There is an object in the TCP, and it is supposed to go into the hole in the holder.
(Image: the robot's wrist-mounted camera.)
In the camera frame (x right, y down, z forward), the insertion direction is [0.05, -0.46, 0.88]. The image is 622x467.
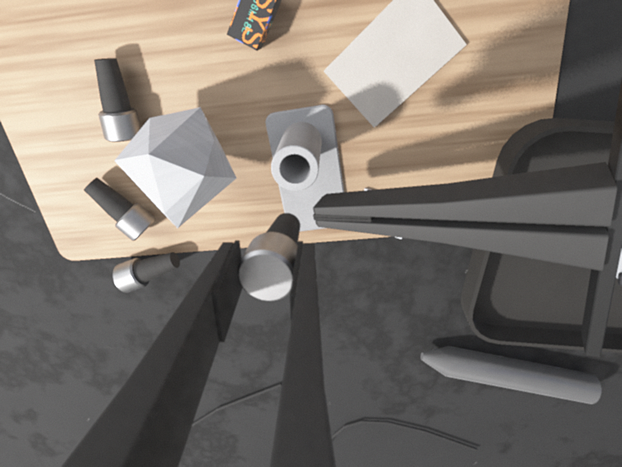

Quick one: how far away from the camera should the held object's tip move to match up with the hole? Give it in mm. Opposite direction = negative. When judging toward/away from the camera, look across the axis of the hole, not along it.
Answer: -11.8
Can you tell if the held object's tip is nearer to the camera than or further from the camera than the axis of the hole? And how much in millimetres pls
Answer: Further, 11.8 mm
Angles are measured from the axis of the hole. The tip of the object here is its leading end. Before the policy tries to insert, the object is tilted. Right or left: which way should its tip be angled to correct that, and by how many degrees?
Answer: Left, 4.5 degrees
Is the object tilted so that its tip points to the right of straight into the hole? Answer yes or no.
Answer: yes
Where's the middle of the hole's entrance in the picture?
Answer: [294, 169]
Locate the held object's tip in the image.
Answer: [287, 224]
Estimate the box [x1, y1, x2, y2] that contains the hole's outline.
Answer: [279, 153, 310, 183]
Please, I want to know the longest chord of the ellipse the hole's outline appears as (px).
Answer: 31 px
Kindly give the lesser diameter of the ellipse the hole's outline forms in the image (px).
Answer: 30 px
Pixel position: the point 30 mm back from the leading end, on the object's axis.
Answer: [271, 262]
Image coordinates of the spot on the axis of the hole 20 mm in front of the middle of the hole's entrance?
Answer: [290, 185]
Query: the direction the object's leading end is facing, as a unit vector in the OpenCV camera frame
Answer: [0.13, -0.45, 0.89]
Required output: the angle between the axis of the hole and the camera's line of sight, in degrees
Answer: 19.7°
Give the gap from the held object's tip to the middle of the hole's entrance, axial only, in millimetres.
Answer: 32.1 mm
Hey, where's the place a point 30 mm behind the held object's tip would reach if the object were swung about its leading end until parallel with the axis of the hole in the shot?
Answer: [278, 264]
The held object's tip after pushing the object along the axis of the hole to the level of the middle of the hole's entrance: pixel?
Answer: [294, 193]
